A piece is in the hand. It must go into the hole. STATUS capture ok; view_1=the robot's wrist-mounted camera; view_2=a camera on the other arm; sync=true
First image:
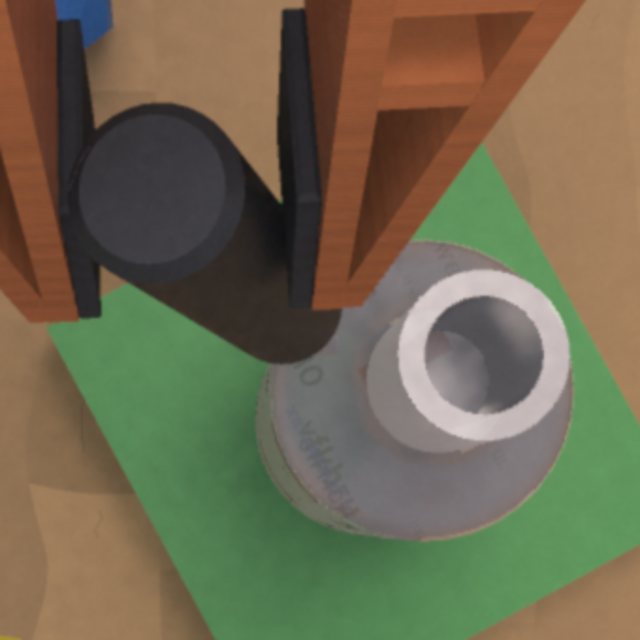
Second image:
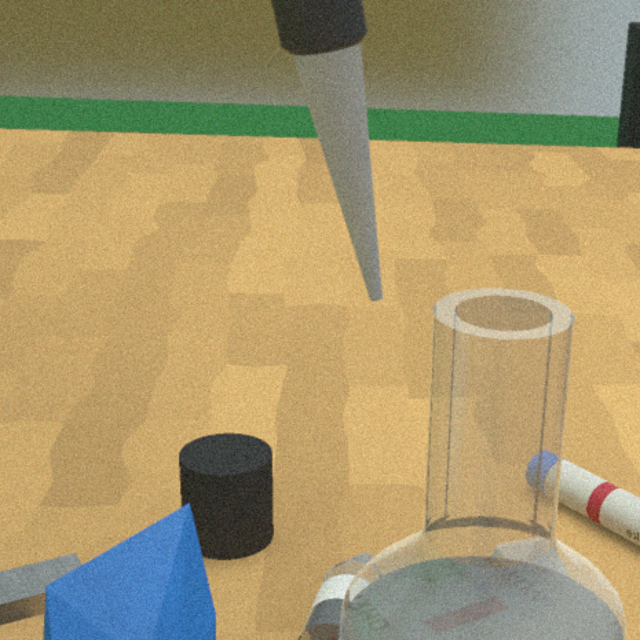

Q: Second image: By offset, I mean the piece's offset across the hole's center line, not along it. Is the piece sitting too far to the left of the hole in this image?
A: Yes

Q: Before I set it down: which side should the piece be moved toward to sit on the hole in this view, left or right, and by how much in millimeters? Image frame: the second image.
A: Right, 17.6 millimeters

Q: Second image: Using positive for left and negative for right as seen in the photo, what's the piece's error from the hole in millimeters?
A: +17.6 mm

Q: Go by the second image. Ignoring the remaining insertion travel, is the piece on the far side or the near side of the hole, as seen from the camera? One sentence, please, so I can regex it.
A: It is on the near side.

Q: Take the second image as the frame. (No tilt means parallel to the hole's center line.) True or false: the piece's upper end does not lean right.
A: true

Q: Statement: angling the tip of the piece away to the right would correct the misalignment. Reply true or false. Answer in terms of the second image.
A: false

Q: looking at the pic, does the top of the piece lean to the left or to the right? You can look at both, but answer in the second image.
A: left
